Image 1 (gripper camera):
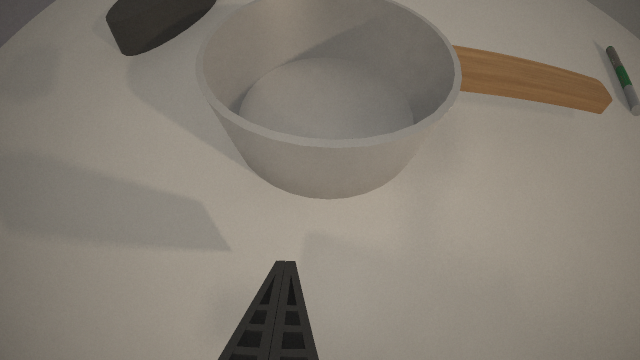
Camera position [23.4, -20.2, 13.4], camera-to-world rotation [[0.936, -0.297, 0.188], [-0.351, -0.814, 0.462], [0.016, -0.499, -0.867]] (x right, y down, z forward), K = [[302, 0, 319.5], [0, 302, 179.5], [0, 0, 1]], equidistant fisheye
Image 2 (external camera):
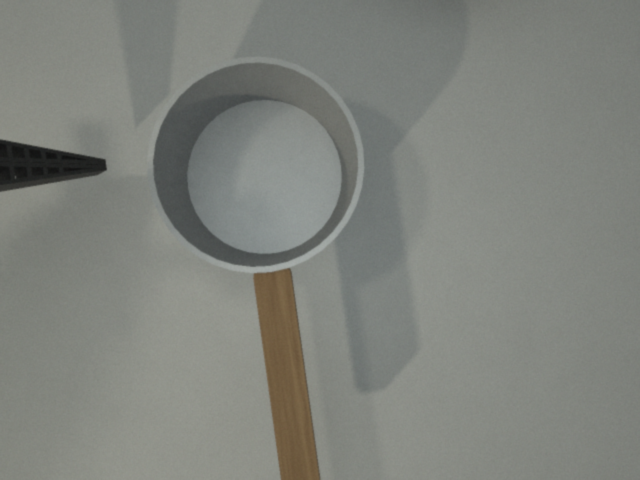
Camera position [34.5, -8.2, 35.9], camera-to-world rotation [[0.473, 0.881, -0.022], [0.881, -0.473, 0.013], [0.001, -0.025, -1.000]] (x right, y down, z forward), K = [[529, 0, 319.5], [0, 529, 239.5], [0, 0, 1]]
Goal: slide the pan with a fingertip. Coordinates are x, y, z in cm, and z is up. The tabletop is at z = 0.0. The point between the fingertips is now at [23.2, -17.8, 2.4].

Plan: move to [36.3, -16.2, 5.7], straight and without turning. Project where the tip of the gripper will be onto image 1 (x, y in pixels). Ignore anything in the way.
[548, 109]

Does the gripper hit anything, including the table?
No
